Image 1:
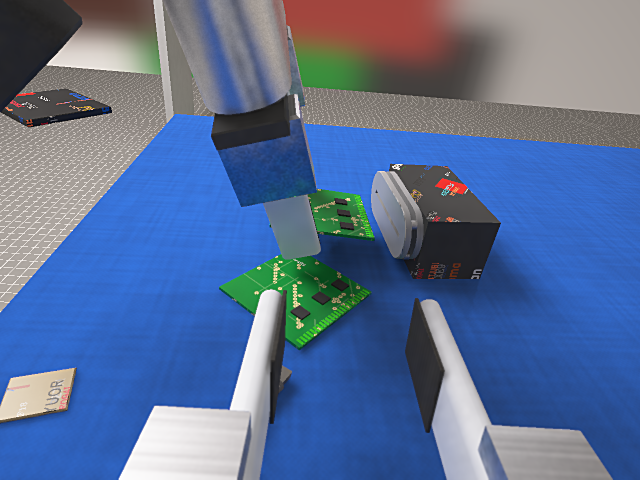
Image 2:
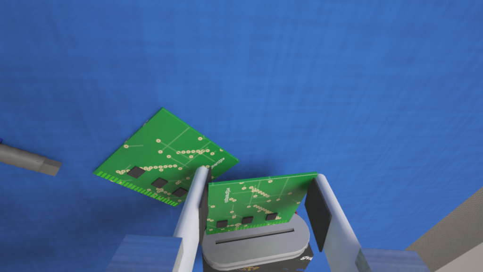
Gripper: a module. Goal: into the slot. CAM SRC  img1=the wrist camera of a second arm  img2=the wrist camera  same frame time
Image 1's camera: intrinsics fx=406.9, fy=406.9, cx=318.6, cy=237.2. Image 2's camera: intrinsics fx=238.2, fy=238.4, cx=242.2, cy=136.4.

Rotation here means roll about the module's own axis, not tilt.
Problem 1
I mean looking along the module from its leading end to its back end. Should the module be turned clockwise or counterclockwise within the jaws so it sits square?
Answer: Counterclockwise
